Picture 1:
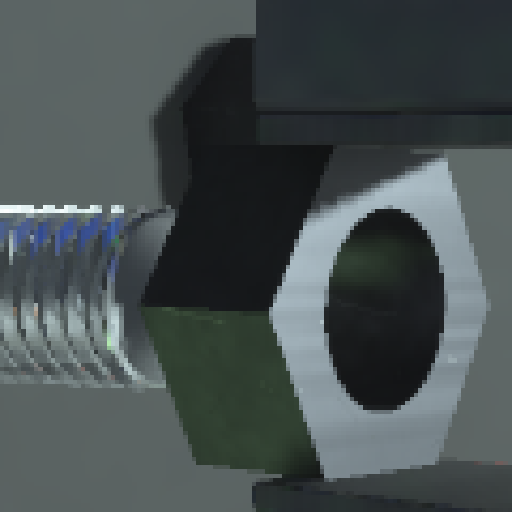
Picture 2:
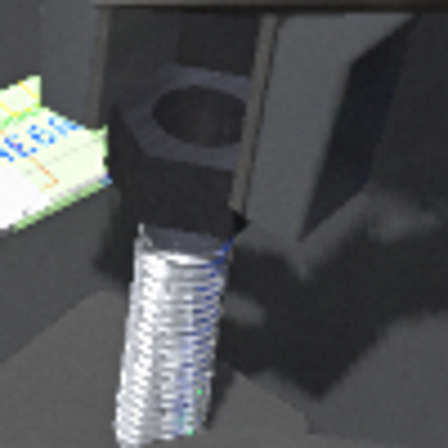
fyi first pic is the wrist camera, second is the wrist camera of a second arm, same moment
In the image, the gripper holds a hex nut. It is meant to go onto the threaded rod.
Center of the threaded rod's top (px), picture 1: [166, 298]
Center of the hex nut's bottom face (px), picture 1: [255, 301]
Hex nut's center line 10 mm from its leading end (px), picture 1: [384, 309]
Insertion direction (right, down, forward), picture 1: [-0.83, 0.02, 0.55]
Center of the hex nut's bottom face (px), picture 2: [193, 184]
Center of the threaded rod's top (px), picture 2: [187, 228]
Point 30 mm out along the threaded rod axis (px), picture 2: [214, 32]
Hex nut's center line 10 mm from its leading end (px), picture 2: [203, 117]
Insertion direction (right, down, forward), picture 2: [-0.10, 0.80, 0.60]
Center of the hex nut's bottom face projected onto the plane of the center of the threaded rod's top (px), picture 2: [187, 228]
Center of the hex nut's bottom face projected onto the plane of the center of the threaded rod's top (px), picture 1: [166, 298]

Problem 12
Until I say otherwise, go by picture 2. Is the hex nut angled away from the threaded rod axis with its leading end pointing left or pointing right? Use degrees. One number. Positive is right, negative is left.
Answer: -1.0

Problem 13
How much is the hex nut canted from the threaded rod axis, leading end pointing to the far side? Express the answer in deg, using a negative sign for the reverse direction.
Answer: -3.6
